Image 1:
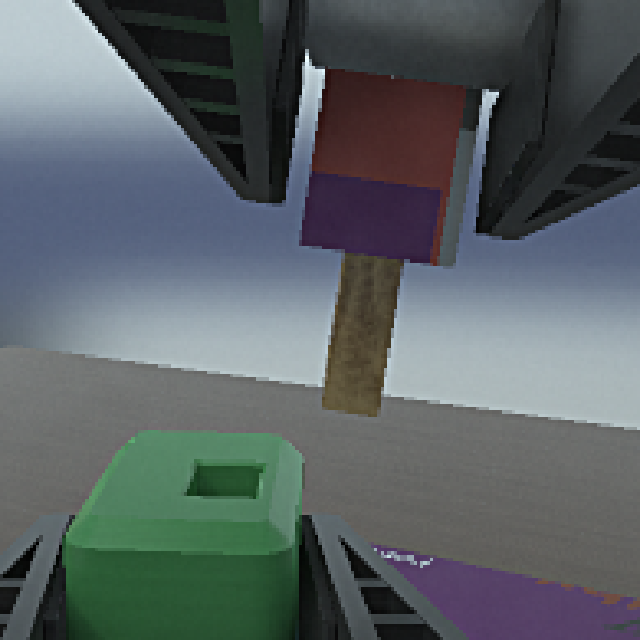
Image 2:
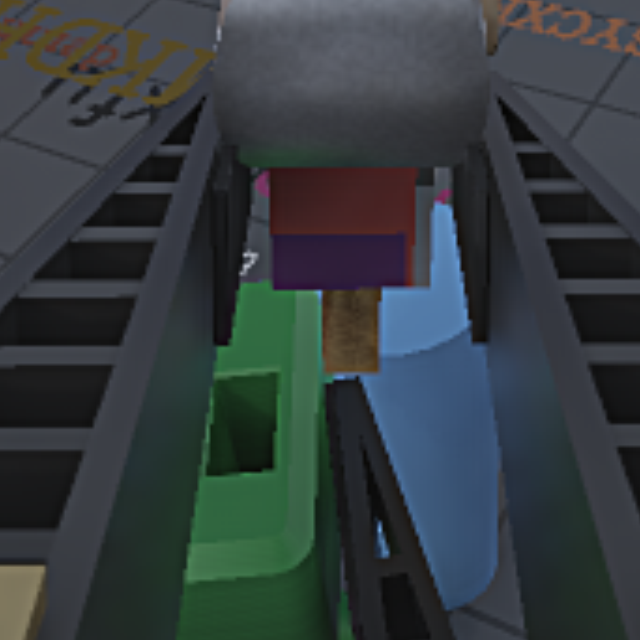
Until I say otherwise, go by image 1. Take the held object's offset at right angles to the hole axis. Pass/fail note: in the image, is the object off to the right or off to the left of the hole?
Off to the right
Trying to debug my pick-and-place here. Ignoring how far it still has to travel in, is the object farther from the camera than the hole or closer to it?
Farther
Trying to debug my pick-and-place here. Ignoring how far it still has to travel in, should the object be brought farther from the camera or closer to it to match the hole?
Closer
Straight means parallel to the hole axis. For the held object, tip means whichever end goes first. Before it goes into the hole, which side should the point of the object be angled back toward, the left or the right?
It should be angled back toward the right.
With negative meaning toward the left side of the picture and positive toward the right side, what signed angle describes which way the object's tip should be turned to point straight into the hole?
+8°
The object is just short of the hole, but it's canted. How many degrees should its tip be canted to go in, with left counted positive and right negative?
-8°
